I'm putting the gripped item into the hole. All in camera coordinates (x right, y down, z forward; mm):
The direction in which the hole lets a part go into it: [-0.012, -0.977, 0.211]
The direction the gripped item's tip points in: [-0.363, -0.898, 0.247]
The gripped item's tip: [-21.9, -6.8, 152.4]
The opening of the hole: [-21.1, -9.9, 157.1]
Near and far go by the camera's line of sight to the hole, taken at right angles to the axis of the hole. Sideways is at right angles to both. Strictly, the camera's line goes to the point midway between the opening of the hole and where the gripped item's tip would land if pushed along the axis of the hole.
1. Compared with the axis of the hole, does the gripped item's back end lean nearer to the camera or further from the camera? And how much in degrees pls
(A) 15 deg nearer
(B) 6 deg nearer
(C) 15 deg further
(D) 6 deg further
B

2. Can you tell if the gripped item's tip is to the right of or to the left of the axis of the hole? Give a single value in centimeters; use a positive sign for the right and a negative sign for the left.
-0.14

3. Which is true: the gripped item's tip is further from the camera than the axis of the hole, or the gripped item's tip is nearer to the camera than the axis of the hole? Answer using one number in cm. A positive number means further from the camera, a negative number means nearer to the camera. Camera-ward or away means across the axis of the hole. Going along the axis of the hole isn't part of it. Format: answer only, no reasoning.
-0.38

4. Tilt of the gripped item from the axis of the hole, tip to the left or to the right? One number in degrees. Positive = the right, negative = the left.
-20
